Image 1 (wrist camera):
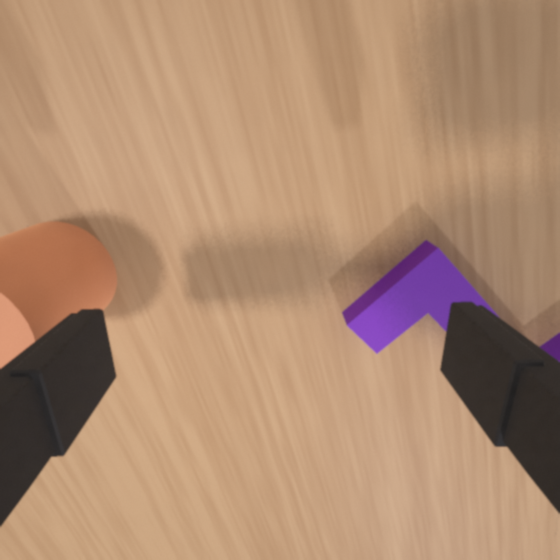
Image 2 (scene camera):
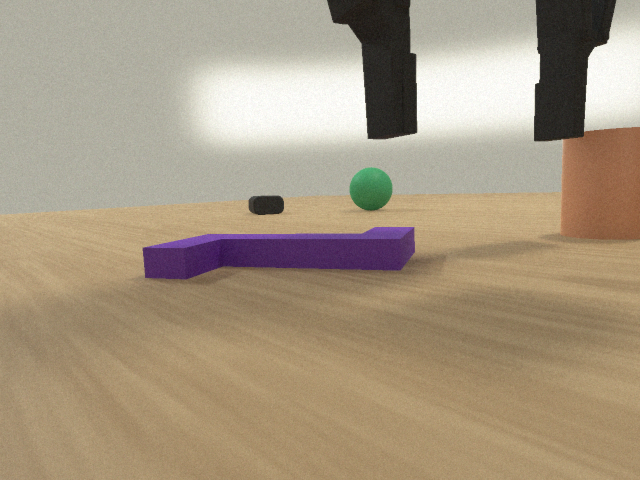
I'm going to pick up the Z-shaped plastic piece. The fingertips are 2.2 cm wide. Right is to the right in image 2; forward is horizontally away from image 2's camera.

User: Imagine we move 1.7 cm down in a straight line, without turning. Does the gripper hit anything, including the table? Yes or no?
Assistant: No
